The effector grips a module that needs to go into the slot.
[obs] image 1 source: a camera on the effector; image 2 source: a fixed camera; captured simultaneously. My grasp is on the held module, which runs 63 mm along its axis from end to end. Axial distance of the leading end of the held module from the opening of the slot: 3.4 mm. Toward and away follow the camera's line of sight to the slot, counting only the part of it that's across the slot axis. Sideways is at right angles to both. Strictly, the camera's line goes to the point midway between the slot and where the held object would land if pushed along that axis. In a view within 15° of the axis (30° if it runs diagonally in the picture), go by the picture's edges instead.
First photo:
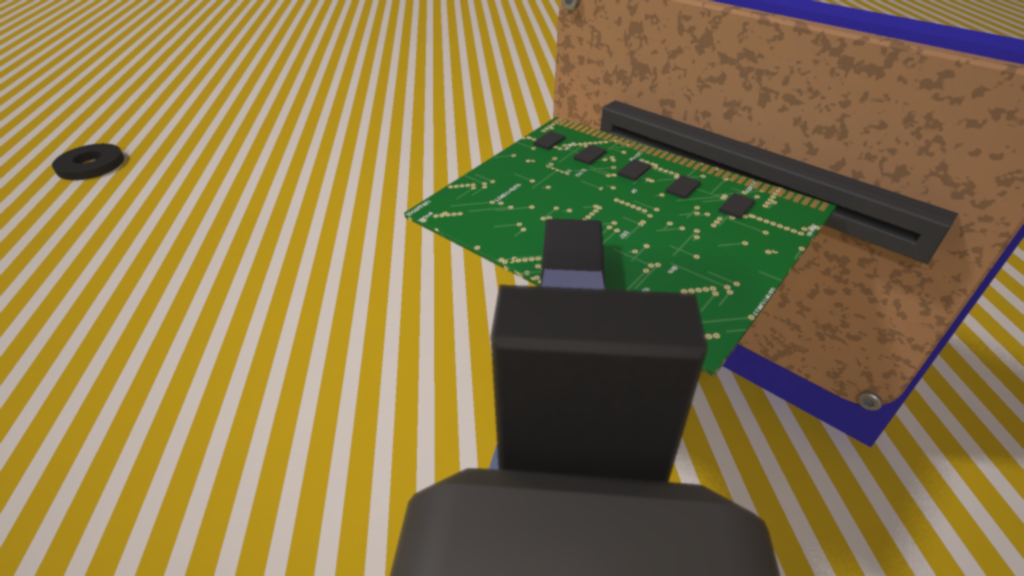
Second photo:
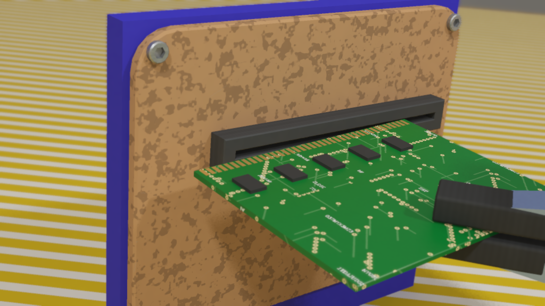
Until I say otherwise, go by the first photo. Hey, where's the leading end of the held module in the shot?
(677, 157)

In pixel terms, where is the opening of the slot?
(743, 176)

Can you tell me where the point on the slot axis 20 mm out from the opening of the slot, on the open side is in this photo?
(706, 207)

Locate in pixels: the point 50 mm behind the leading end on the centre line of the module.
(569, 250)

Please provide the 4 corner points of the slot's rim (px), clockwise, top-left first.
(615, 125), (914, 232), (909, 241), (614, 133)

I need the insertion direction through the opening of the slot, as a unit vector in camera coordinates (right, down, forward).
[0.67, -0.49, 0.56]

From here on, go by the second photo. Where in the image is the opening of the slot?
(345, 133)

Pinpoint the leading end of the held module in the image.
(309, 144)

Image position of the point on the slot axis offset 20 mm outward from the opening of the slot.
(390, 155)

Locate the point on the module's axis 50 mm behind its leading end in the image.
(436, 216)

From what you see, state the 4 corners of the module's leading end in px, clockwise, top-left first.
(199, 169), (400, 119), (399, 124), (199, 174)

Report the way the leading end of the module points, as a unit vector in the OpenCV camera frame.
[-0.62, -0.38, 0.69]

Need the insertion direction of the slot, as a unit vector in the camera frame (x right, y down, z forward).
[-0.60, -0.33, 0.73]

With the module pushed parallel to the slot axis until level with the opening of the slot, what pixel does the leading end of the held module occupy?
(301, 140)

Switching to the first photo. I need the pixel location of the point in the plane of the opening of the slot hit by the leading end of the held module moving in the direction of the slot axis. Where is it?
(683, 153)

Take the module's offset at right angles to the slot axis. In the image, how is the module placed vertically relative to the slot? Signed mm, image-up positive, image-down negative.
+14.7 mm

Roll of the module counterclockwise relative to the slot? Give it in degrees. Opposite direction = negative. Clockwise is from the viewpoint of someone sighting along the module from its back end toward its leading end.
1

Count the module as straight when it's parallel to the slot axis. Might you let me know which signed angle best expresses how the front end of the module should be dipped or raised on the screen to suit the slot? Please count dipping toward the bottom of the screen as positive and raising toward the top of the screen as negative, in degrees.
+3°

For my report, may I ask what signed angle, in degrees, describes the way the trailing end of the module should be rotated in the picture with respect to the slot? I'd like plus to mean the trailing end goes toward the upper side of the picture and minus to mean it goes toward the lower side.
+3°

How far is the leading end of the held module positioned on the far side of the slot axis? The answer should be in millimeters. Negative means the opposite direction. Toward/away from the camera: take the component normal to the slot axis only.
9.5

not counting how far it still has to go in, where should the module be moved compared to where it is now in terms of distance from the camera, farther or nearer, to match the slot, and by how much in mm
nearer, 9.5 mm

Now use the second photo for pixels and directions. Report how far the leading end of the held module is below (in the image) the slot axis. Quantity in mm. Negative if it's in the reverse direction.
7.8

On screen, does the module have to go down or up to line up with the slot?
Up
